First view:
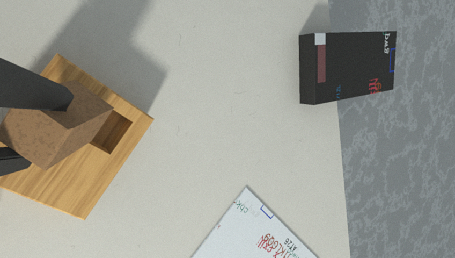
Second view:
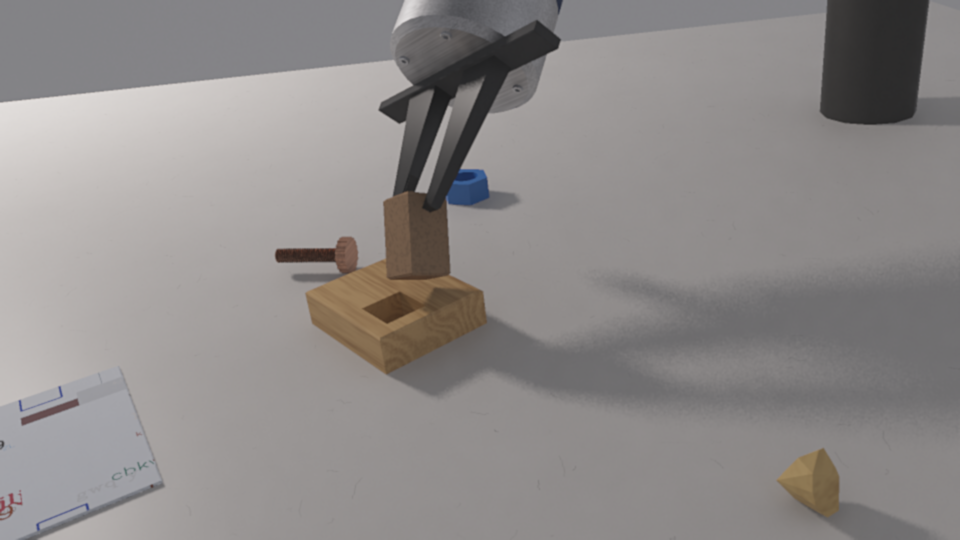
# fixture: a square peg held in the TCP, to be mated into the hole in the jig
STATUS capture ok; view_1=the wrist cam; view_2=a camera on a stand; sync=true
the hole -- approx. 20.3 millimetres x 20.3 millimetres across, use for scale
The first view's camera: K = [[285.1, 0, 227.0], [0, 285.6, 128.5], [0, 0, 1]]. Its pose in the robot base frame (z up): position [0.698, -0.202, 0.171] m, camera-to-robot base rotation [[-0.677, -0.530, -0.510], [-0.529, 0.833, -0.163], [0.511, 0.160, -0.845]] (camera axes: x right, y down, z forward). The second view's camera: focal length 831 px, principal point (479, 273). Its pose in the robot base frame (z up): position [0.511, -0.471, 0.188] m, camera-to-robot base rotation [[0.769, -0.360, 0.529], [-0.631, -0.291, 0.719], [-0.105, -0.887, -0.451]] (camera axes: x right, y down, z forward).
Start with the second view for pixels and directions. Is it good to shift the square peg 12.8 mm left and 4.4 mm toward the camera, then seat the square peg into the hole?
No. Swing the square peg's tail end 6° left and 32° toward the camera, pivoting on its tip. Then make that move, and push it straight in.
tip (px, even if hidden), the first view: (84, 110)
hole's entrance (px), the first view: (104, 127)
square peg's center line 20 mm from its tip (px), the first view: (58, 121)
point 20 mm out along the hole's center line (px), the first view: (110, 134)
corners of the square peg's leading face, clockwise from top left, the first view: (77, 82), (112, 107), (91, 137), (58, 113)
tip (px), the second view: (418, 277)
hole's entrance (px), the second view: (393, 307)
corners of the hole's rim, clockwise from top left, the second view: (361, 308), (399, 291), (426, 305), (387, 324)
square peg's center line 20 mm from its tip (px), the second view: (416, 232)
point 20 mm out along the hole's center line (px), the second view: (386, 266)
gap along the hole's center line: 9.8 mm
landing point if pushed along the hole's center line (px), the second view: (421, 297)
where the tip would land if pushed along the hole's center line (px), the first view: (83, 108)
